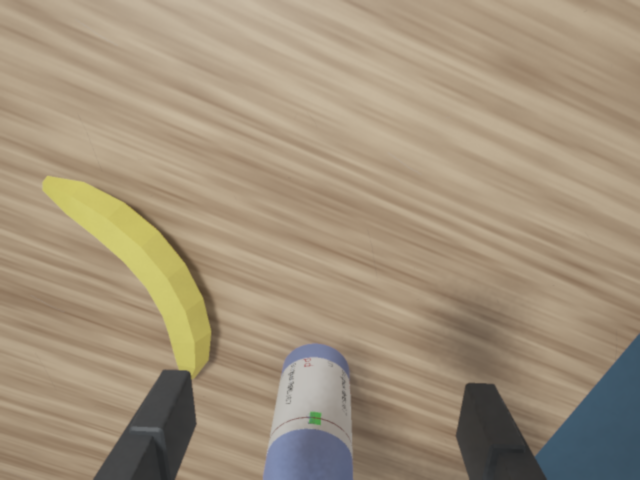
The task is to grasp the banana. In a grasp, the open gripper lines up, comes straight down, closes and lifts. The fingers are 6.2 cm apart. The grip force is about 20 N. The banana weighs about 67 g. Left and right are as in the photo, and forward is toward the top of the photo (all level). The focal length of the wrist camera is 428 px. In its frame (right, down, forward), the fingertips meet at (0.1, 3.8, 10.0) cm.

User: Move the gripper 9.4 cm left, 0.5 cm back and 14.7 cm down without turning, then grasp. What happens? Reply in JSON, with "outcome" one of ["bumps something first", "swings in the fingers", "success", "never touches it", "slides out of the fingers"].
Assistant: {"outcome": "bumps something first"}

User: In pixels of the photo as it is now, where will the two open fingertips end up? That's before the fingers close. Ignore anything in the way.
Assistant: (112, 211) and (221, 214)
